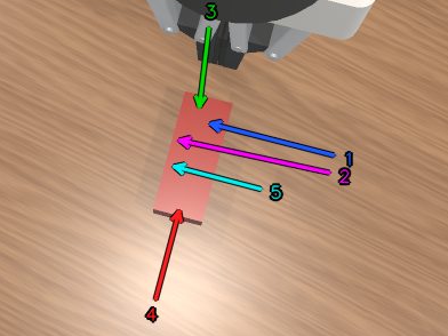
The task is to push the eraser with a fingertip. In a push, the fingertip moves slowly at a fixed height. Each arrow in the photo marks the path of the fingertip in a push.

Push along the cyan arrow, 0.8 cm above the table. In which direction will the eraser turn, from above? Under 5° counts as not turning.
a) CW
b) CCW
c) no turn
a
